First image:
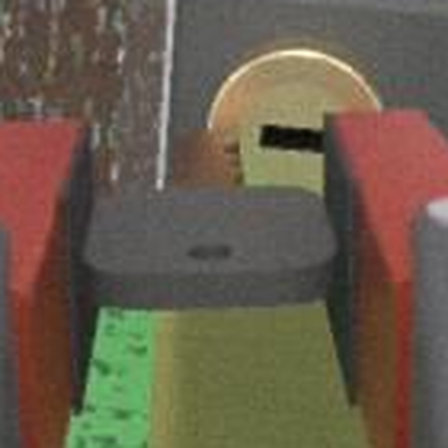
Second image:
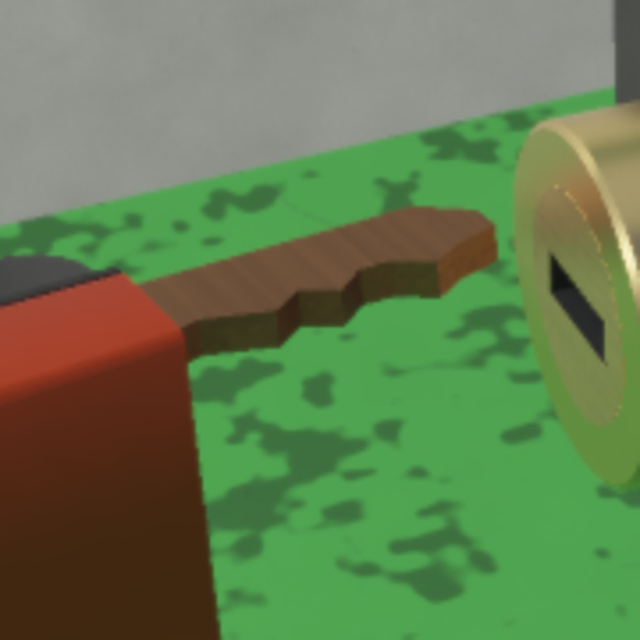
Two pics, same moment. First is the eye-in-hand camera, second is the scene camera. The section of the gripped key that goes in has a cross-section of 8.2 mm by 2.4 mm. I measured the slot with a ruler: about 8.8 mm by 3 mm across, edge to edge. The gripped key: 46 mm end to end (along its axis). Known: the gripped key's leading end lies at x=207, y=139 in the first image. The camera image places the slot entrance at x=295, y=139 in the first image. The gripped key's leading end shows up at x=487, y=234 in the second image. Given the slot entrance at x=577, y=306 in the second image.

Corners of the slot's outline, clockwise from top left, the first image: x=261, y=123, x=333, y=130, x=330, y=154, x=259, y=147
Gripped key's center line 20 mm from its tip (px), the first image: x=208, y=193
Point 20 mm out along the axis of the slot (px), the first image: x=289, y=190
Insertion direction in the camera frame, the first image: [0.09, -0.26, 0.96]
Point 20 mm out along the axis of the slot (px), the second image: x=246, y=381
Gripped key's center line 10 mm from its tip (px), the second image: x=336, y=278
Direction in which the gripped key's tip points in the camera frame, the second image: [0.89, -0.24, 0.39]
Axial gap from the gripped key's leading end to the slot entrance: 2 mm
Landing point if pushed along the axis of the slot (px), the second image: x=512, y=229
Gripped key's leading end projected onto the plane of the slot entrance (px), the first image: x=208, y=136
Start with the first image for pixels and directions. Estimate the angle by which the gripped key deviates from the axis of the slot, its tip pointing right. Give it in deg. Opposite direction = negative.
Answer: -6
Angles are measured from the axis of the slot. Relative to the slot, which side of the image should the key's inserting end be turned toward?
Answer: Right
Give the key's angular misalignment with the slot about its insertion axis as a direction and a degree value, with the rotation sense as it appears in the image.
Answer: anticlockwise 6 deg
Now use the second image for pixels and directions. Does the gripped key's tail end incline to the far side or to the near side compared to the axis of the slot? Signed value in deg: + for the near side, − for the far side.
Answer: +5
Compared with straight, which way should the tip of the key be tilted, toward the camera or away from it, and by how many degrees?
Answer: Toward the camera, 5°
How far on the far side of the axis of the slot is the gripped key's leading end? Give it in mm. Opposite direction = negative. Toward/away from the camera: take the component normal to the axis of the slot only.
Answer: +9
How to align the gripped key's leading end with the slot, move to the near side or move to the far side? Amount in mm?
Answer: 9 mm to the near side
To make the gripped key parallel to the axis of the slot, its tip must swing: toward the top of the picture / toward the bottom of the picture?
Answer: Down
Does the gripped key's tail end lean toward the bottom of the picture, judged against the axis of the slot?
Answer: Yes
